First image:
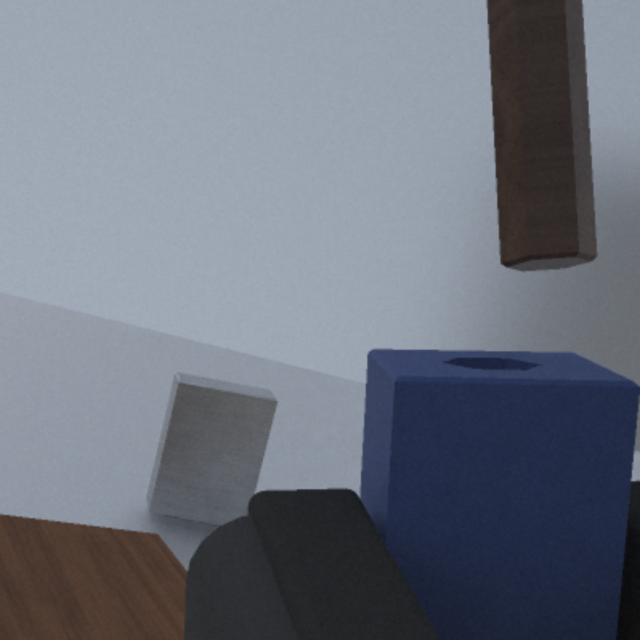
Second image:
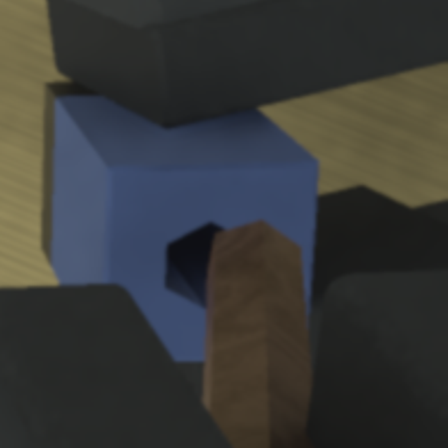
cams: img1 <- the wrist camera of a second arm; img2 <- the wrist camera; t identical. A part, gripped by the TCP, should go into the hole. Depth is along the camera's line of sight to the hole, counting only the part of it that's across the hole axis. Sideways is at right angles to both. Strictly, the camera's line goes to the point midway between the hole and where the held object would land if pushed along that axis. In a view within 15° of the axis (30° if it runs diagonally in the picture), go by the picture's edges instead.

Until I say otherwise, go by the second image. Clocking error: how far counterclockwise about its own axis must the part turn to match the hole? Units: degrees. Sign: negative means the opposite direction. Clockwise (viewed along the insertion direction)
+6
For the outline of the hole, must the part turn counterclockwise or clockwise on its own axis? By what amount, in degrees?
6° counterclockwise
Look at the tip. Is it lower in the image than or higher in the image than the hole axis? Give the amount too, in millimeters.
3.6 mm higher
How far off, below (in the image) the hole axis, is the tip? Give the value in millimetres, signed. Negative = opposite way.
-3.6
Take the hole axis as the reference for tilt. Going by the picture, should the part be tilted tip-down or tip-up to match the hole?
tip-down
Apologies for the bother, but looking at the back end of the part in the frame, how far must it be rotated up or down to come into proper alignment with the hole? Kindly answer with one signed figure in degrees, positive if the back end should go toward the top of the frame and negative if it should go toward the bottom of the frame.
+5°
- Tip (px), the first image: (548,264)
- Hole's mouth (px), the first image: (491,363)
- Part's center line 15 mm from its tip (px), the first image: (538,84)
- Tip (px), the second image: (253,258)
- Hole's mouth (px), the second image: (208,265)
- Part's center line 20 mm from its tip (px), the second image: (255,369)
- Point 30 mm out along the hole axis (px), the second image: (324,413)
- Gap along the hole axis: 8.4 mm
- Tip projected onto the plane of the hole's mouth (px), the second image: (224,225)
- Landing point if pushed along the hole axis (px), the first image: (540,366)
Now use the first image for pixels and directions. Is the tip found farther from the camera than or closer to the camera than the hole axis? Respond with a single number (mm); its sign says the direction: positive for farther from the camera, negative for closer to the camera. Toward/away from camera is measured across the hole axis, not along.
-0.3
